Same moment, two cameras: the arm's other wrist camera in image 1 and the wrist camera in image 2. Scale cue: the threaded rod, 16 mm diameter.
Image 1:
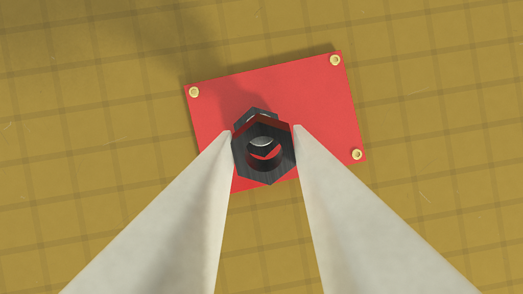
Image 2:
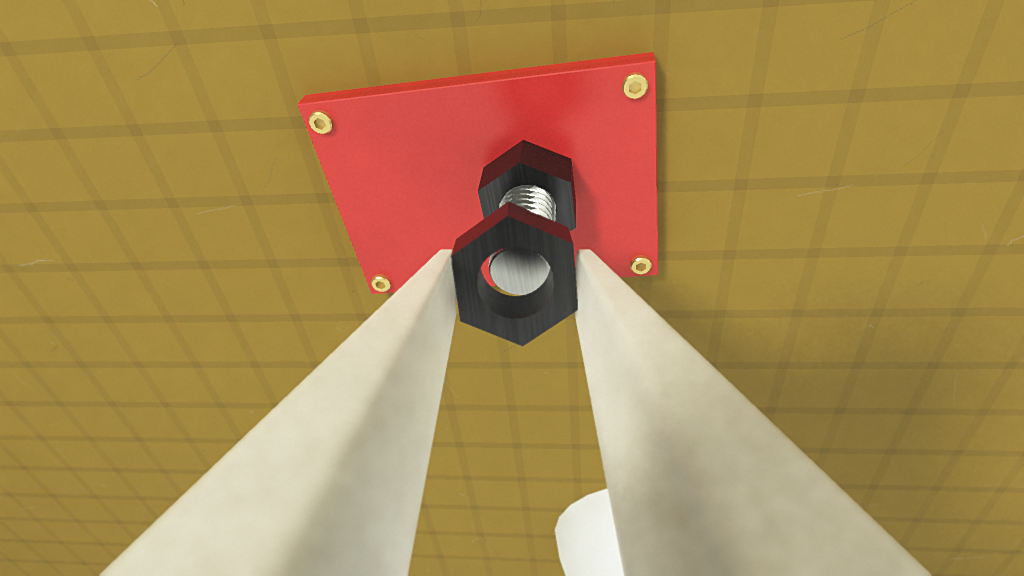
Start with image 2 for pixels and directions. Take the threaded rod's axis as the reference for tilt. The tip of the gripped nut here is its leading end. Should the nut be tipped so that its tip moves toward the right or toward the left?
Its tip should move toward the right.
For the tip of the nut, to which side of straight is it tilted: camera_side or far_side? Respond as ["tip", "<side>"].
["tip", "far_side"]
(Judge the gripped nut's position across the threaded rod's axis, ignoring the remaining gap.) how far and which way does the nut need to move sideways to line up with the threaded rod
1.3 mm right
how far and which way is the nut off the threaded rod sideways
1.3 mm left
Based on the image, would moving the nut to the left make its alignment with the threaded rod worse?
Yes
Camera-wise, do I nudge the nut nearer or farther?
farther
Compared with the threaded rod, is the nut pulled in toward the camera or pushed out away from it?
Pulled in
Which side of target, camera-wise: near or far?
Near.
